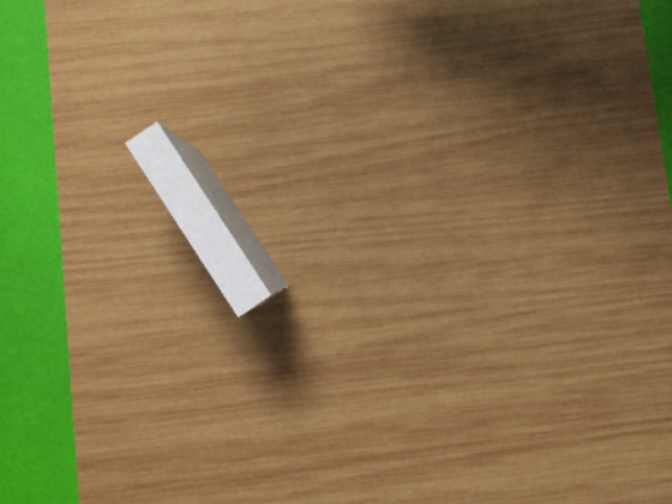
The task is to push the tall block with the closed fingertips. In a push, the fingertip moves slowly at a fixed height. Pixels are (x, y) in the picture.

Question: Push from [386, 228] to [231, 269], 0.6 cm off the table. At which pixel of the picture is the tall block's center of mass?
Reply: [216, 222]

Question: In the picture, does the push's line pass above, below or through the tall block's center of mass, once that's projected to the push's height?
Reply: Below it

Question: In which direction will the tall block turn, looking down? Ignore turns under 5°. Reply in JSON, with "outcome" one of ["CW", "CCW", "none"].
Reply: {"outcome": "CW"}
